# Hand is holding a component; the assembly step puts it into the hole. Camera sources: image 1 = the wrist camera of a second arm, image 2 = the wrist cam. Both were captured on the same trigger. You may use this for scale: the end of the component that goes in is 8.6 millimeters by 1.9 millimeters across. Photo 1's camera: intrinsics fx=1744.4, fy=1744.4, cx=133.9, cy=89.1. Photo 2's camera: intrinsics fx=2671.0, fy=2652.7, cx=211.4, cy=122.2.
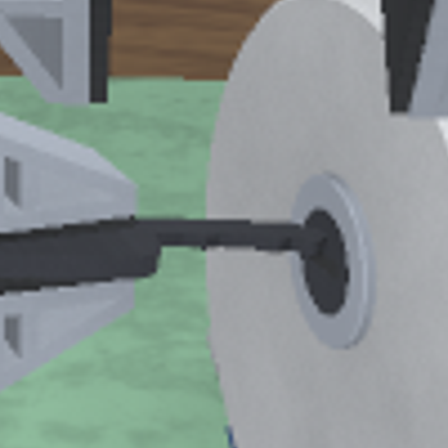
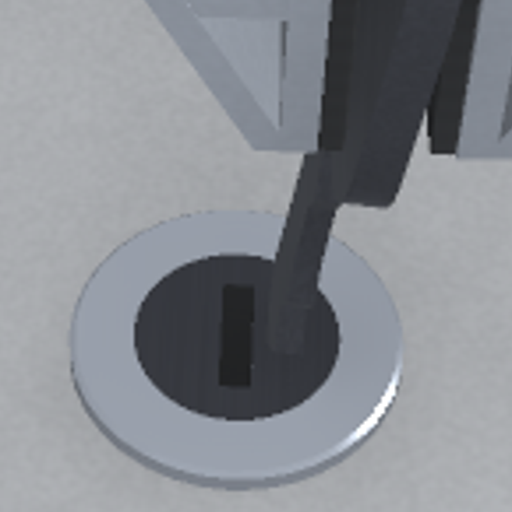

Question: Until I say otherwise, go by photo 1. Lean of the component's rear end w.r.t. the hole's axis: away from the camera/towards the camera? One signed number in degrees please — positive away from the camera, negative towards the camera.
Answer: -2
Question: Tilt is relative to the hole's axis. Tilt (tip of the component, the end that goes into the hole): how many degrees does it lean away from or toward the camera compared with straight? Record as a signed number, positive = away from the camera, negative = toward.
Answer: 2°
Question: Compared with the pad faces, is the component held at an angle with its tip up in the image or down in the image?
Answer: down
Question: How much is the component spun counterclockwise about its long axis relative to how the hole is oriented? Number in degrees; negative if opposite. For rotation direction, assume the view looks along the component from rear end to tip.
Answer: 1
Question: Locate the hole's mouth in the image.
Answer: (324, 261)
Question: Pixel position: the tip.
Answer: (322, 239)
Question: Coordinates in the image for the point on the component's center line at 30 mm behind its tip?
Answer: (112, 233)
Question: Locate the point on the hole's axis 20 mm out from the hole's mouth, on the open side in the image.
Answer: (185, 277)
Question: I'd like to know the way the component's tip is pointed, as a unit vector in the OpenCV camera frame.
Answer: [0.93, 0.06, 0.35]
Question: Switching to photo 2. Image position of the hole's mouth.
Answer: (236, 335)
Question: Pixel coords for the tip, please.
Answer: (280, 330)
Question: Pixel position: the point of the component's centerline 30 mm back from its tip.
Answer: (365, 47)
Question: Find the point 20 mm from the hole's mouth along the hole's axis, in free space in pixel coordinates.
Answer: (247, 154)
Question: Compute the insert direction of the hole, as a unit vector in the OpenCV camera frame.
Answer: [-0.03, 0.65, 0.76]
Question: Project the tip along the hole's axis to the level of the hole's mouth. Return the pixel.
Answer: (280, 332)
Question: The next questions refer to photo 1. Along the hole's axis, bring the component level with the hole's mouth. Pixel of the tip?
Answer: (323, 239)
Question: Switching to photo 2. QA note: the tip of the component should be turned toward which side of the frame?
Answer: Right
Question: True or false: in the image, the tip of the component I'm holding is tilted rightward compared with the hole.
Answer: False
